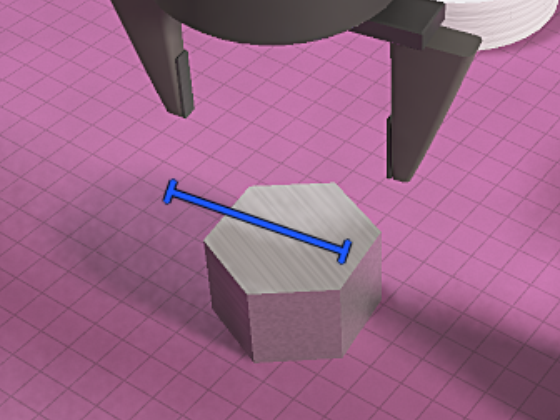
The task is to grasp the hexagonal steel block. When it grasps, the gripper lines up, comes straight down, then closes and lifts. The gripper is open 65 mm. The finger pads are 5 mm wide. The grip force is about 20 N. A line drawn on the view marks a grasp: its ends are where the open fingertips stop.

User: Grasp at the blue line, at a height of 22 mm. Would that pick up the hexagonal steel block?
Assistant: No.
